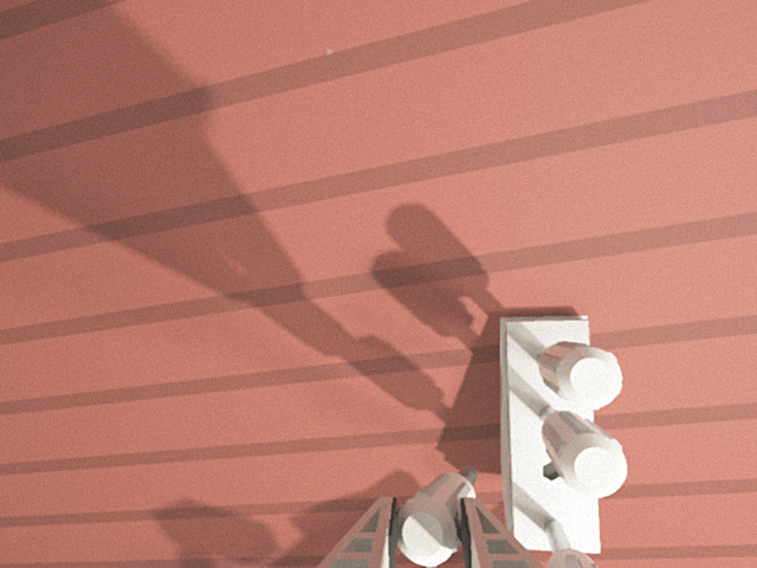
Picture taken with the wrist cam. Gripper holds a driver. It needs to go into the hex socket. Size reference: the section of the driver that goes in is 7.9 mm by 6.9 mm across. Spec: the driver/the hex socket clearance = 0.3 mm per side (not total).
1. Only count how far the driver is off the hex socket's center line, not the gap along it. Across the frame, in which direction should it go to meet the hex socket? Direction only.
right
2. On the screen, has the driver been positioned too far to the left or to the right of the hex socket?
It has been positioned too far to the left.
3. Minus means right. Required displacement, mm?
-34.5 mm
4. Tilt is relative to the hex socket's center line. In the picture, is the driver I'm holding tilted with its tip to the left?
No
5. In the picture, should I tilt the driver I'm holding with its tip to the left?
Yes
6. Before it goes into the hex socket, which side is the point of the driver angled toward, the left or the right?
It's angled toward the right.
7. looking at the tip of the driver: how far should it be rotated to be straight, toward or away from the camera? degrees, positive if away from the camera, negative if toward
-8°
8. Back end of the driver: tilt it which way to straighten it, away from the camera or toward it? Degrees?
Away from the camera, 8°
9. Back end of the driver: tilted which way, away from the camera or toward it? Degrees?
Toward the camera, 8°
